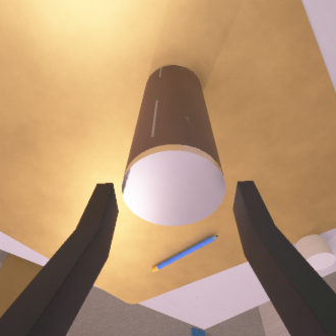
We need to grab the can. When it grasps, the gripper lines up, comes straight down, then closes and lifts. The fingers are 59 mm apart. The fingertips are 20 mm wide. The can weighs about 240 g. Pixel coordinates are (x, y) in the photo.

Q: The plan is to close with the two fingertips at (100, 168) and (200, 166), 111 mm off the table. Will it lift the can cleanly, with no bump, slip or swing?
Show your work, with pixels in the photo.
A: Way in: a finger hits the can at (221, 180).
Answer: No
